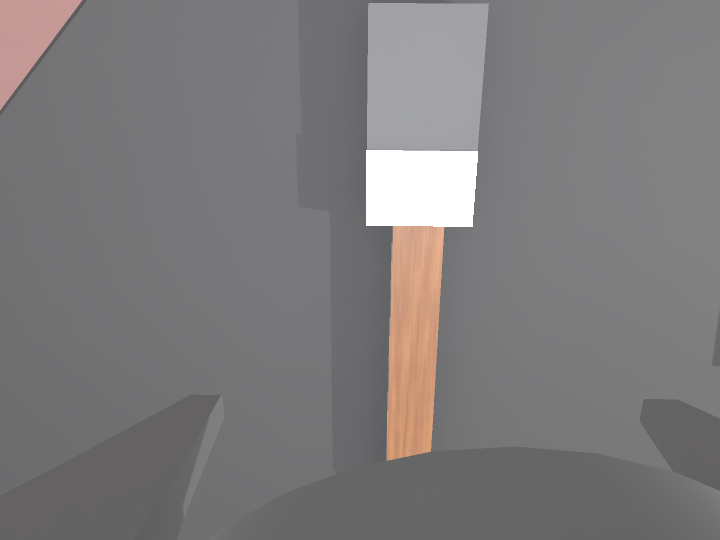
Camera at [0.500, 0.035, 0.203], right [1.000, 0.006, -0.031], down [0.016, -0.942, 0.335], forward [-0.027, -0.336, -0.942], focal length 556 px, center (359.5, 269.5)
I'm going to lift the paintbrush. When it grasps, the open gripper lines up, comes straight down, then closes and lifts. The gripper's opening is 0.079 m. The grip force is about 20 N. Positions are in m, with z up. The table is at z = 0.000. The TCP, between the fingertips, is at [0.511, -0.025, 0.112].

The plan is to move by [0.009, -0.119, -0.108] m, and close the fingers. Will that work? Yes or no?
No

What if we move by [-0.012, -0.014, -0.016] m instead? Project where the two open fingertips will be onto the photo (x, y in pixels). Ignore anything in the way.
[194, 416] and [543, 420]

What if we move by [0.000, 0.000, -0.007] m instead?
[232, 385] and [625, 388]

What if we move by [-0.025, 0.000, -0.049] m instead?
[178, 302] and [466, 304]

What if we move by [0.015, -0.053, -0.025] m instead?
[317, 524] and [619, 529]
